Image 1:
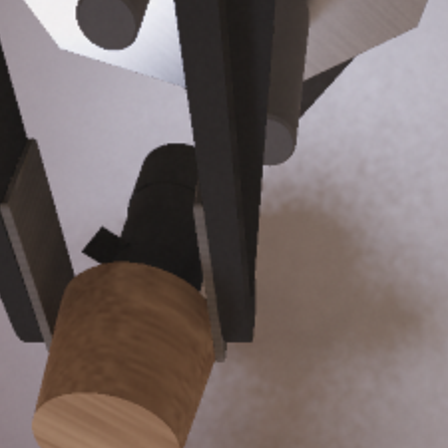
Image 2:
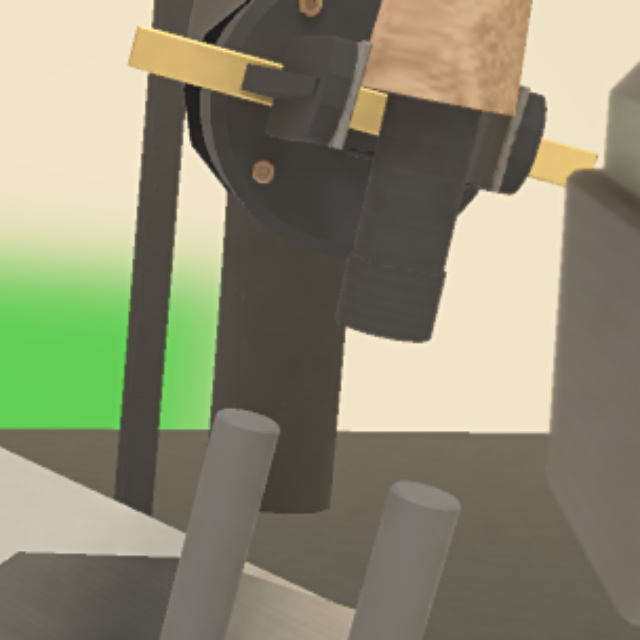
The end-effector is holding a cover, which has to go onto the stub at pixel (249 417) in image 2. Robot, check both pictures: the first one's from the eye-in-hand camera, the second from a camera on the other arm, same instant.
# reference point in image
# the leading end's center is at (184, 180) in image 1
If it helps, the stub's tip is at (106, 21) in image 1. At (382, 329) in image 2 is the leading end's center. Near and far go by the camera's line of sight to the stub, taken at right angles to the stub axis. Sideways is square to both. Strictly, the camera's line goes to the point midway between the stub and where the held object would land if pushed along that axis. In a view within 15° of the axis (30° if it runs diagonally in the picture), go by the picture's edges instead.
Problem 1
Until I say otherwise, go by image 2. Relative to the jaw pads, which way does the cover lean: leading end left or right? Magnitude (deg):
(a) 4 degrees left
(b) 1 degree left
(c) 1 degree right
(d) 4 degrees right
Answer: d
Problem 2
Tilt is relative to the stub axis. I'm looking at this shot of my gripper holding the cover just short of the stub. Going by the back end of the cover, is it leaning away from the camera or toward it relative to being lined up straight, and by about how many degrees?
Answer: Toward the camera, 2°
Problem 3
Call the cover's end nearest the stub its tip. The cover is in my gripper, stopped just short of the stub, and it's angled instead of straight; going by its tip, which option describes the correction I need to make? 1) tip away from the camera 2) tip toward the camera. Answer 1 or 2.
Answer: 2
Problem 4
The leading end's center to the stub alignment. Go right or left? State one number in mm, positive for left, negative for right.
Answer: 19.1
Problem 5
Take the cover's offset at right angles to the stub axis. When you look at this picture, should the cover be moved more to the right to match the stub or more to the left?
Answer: left
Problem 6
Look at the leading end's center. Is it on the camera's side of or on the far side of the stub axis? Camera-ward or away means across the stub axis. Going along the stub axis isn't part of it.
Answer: Camera's side
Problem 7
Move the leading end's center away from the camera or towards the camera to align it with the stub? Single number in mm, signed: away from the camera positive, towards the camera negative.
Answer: 15.4
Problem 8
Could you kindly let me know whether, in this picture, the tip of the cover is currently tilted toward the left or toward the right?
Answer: The tip is tilted toward the right.
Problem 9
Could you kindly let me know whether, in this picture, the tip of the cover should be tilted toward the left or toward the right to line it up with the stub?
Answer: The tip should be tilted toward the left.
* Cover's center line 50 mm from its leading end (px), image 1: (128, 369)
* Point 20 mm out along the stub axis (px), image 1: (85, 74)
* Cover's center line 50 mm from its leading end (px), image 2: (449, 37)
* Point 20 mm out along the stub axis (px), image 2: (275, 316)
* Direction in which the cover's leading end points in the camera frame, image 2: [-0.19, 0.96, 0.23]
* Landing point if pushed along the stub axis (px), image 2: (345, 464)
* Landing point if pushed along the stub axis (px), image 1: (201, 111)
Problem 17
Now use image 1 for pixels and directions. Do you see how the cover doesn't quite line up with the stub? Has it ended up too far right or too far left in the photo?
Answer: It's ended up too far right.
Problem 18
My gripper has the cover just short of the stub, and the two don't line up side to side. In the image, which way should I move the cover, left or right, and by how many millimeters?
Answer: Left, 22.4 mm
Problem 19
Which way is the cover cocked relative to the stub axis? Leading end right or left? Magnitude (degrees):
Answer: Right, 2 degrees
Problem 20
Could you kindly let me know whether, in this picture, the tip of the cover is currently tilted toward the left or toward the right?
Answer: The tip is tilted toward the right.
